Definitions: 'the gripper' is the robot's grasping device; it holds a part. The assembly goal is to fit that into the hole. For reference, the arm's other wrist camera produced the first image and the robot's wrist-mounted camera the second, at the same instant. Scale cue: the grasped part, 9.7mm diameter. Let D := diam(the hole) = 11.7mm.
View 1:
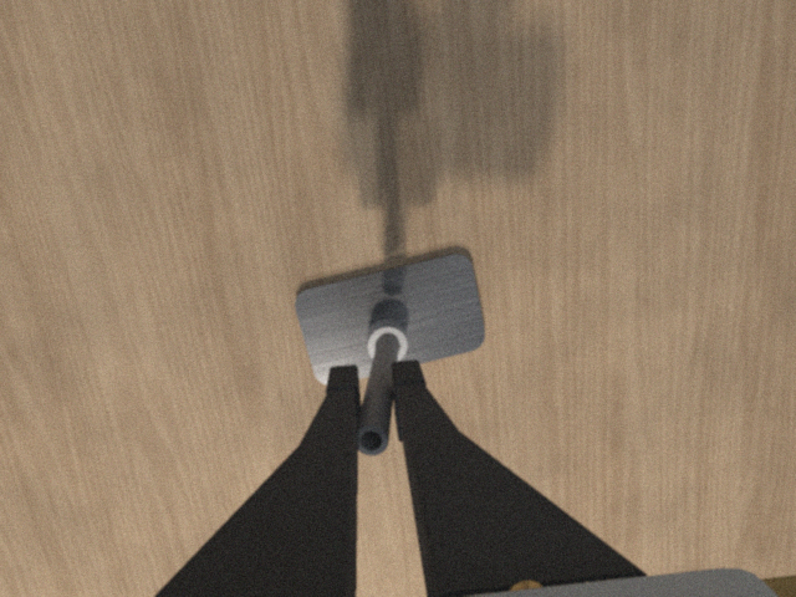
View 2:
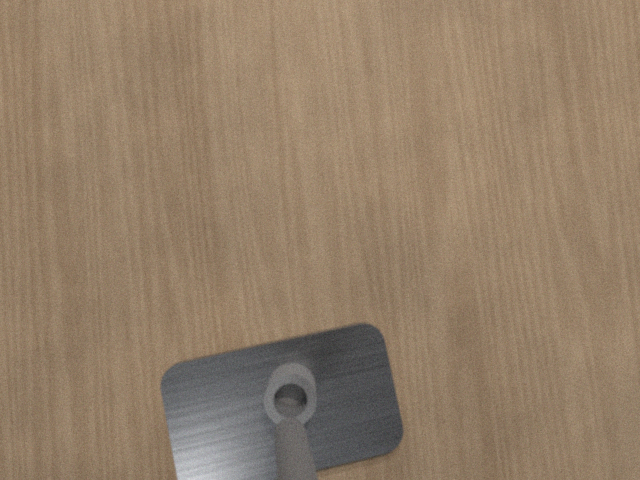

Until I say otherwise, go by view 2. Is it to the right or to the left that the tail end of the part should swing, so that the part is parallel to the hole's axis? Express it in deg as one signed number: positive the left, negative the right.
7

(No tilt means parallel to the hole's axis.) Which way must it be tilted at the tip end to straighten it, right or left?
right

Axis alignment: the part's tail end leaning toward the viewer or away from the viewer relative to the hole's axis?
Toward

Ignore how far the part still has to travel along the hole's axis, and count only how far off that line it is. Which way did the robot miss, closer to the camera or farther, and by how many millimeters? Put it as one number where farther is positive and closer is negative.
+6 mm
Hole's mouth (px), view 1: (387, 346)
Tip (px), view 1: (388, 343)
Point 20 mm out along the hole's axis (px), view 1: (390, 362)
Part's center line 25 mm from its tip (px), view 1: (384, 366)
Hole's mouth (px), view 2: (290, 400)
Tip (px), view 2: (289, 433)
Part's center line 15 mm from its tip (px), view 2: (293, 457)
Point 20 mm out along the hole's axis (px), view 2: (287, 426)
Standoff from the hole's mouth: 12 mm
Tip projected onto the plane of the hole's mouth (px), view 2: (290, 416)
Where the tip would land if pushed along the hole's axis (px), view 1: (386, 334)

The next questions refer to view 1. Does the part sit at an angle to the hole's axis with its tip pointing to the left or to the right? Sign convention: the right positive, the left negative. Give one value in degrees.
7

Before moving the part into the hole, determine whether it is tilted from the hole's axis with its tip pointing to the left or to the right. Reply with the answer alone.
Right
